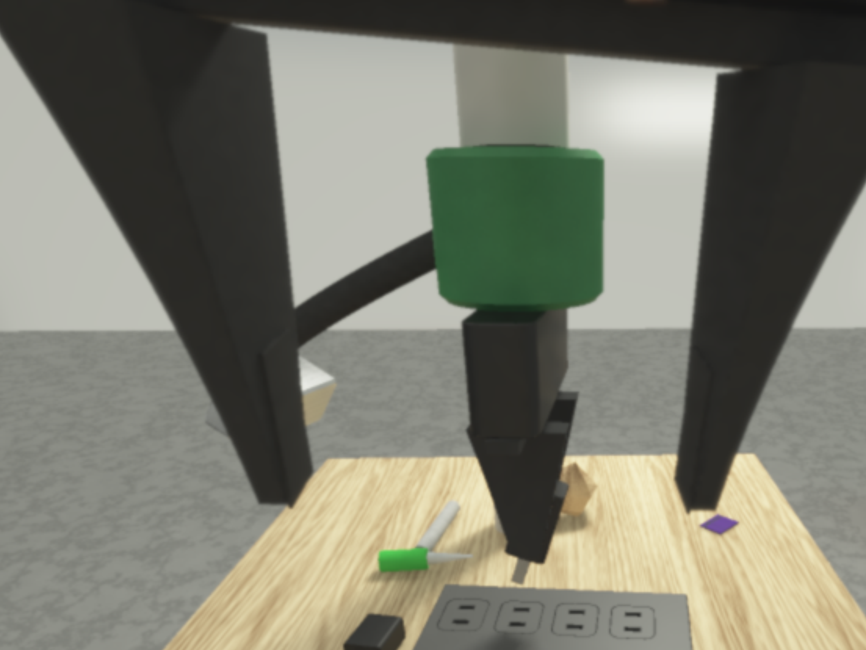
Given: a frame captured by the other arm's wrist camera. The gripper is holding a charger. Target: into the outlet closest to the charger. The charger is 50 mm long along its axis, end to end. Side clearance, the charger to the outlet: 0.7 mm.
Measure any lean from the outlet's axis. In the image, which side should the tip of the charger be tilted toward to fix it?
Right
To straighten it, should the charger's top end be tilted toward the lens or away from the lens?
Toward the lens, 6 degrees.
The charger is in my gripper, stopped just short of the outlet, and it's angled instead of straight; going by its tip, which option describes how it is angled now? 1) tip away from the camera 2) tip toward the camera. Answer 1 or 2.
2
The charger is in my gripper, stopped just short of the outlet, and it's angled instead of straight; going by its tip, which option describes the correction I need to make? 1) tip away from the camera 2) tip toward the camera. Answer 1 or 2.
1
